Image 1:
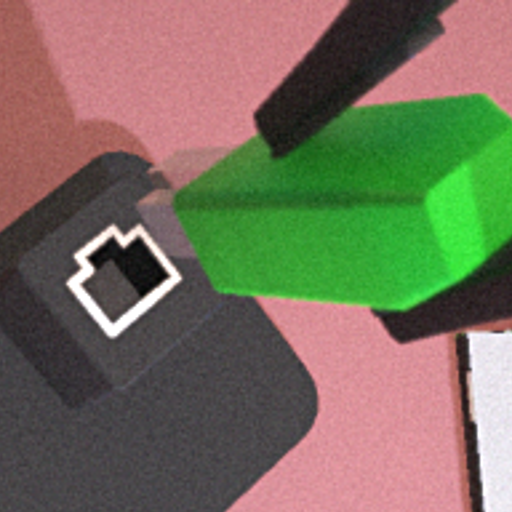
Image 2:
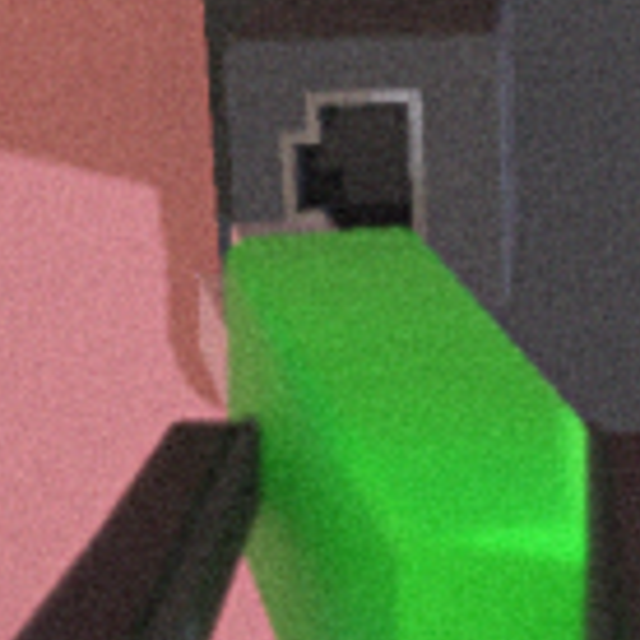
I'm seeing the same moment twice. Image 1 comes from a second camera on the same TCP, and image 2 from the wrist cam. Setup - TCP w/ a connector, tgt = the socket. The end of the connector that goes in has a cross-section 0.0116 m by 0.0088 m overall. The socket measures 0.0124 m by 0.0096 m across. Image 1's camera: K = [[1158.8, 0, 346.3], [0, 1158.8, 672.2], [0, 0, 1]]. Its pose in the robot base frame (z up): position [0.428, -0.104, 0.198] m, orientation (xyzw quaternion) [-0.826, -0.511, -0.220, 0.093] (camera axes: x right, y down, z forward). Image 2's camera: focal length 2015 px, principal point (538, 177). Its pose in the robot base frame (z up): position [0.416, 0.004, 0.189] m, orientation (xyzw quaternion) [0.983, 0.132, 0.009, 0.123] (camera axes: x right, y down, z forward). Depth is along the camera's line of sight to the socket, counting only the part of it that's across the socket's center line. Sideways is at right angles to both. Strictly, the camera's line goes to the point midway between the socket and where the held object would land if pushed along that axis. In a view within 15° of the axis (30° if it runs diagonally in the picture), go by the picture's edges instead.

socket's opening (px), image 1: (125, 280)
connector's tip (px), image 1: (183, 204)
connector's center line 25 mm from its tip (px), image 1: (304, 203)
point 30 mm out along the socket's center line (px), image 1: (196, 224)
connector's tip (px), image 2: (281, 303)
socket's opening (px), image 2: (366, 176)
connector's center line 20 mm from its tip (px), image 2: (340, 407)
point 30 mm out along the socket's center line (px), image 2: (323, 285)
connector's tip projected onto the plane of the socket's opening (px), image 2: (334, 185)
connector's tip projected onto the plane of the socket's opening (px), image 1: (110, 267)
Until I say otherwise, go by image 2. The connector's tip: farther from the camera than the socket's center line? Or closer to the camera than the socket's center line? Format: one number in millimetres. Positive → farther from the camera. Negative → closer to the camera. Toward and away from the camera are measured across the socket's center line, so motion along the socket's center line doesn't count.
+1.7
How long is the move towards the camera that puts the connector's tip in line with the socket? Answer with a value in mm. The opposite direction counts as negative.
+1.7
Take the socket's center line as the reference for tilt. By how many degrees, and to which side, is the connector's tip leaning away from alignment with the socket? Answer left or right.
16 degrees, left
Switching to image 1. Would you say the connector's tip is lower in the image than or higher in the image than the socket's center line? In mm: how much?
1.5 mm higher
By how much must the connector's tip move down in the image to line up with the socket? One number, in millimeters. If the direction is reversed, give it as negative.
+1.5
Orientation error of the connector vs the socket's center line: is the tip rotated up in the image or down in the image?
up
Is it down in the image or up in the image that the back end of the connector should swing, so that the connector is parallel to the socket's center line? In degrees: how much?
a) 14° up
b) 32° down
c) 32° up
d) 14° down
a
